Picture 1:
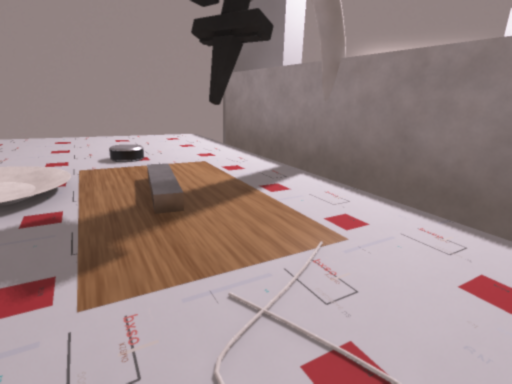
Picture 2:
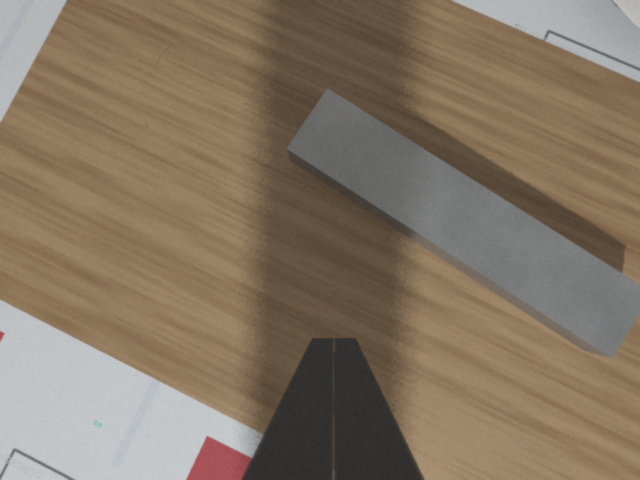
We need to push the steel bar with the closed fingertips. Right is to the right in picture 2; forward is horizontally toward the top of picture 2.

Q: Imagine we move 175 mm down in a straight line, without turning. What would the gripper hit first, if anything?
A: The table
